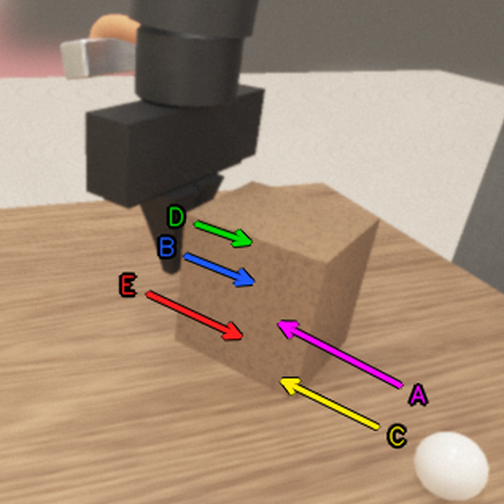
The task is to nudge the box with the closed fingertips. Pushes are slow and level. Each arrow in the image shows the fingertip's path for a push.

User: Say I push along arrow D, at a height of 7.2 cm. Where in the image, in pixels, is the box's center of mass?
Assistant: (271, 282)

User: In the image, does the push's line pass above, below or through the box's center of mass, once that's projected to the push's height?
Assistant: Through it

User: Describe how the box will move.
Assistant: It slides along with almost no turn.
